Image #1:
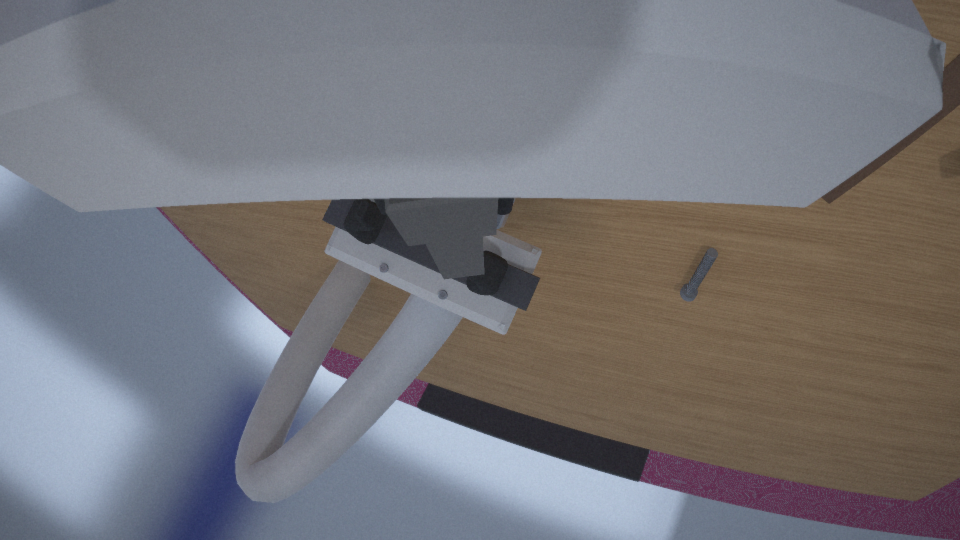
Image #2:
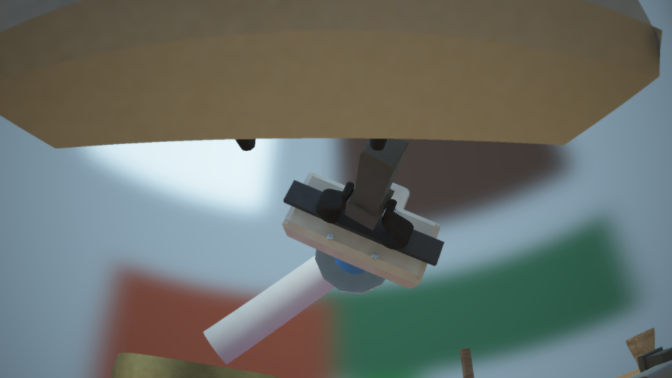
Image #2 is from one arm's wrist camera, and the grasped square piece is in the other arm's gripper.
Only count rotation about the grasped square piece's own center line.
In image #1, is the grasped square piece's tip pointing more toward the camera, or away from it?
Away

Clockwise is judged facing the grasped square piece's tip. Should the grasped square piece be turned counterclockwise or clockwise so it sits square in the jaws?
Counterclockwise

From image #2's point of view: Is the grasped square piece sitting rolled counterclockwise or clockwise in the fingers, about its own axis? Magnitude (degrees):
Clockwise, 7°

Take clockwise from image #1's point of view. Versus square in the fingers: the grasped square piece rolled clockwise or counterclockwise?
Counterclockwise
